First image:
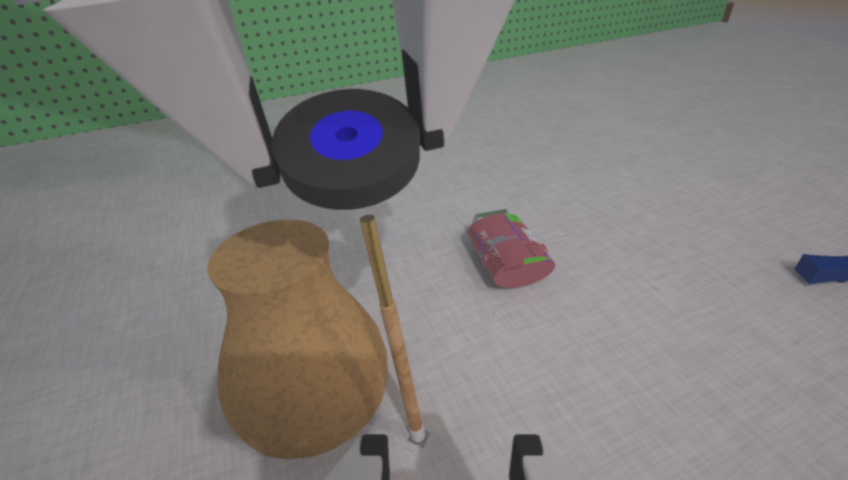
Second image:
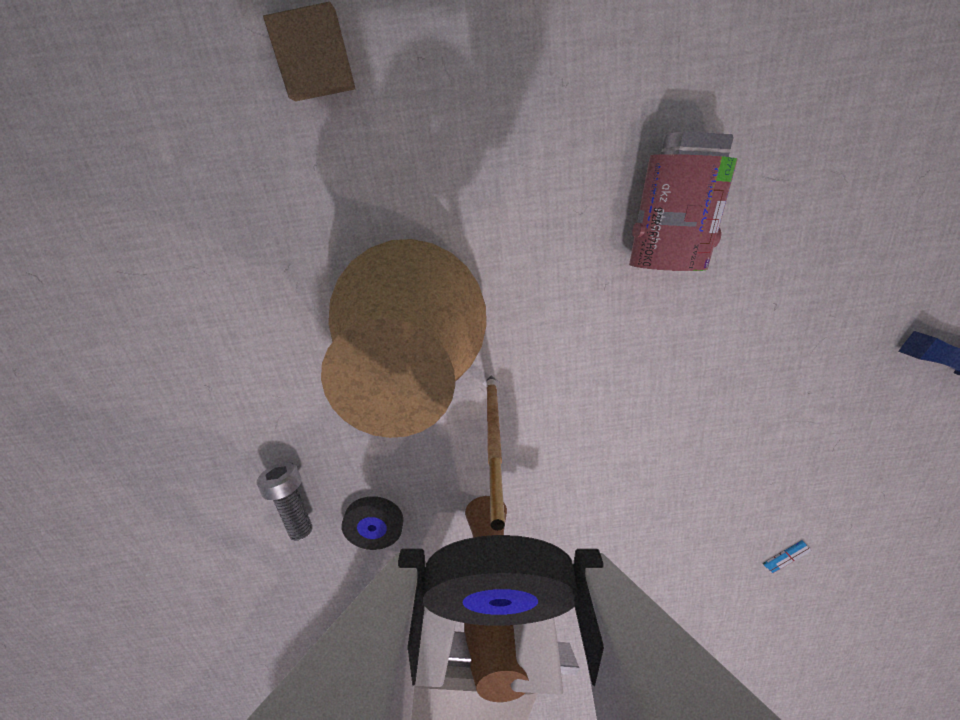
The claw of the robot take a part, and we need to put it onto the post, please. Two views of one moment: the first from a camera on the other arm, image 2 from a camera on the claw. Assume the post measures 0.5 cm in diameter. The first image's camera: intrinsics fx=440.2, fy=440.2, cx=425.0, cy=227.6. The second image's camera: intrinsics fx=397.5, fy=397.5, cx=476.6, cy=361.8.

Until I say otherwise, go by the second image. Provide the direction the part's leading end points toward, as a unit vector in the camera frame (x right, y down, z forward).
[0.00, -0.67, 0.74]

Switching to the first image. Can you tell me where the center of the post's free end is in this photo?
(367, 218)

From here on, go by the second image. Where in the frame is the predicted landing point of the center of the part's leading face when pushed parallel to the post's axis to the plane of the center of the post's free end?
(496, 517)

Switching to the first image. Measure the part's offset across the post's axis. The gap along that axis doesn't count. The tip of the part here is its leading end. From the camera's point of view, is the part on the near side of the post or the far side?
The far side.

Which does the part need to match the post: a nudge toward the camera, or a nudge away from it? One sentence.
It needs a nudge toward the camera.

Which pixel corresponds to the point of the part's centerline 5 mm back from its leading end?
(348, 145)

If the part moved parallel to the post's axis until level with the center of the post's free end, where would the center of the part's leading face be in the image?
(364, 213)

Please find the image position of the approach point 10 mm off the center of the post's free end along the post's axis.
(360, 191)

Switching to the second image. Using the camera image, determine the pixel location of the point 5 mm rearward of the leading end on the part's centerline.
(499, 584)

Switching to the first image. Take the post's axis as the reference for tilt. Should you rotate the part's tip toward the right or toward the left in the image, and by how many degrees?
Toward the right, 2.0°

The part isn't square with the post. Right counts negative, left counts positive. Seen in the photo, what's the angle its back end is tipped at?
-2.0°

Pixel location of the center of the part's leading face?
(350, 157)

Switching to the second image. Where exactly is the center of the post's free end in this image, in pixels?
(497, 524)

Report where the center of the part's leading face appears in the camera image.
(498, 566)

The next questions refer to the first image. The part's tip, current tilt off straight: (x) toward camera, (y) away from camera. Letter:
y
